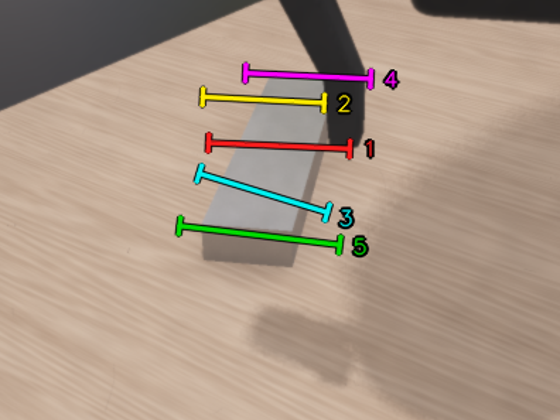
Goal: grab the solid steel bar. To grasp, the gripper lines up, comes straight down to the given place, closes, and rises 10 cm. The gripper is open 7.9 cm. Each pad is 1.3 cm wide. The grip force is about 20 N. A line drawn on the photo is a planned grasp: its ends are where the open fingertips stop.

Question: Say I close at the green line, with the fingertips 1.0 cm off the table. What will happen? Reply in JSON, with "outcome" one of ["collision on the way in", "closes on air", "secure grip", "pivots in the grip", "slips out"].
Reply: {"outcome": "pivots in the grip"}
